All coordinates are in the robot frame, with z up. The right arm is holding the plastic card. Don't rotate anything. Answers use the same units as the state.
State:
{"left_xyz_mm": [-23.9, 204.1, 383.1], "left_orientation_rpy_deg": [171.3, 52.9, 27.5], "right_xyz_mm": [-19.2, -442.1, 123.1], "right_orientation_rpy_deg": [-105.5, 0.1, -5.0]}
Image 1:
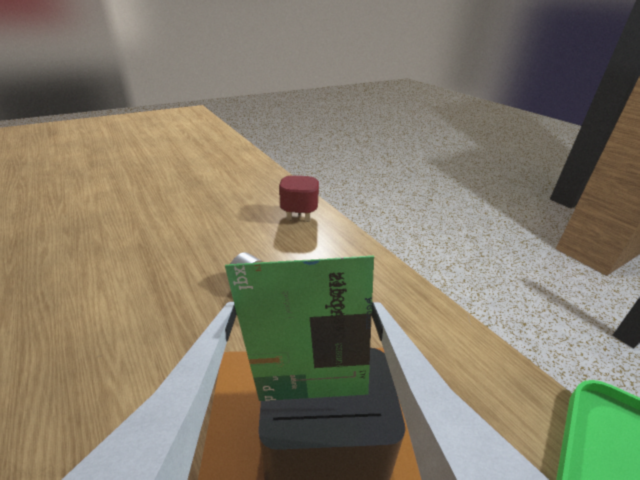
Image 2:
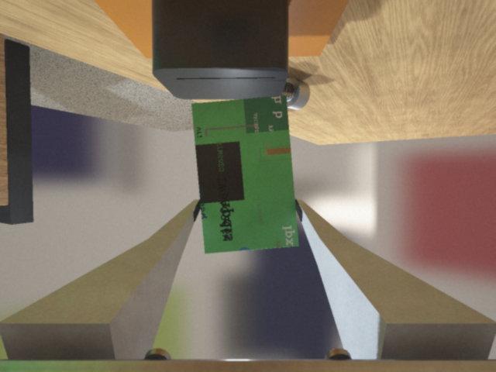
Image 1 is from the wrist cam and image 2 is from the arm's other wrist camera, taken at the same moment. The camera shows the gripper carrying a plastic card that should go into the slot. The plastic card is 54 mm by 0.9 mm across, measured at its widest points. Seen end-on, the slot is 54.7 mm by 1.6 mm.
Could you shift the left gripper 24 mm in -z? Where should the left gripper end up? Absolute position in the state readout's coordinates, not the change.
[-23.9, 204.1, 359.1]
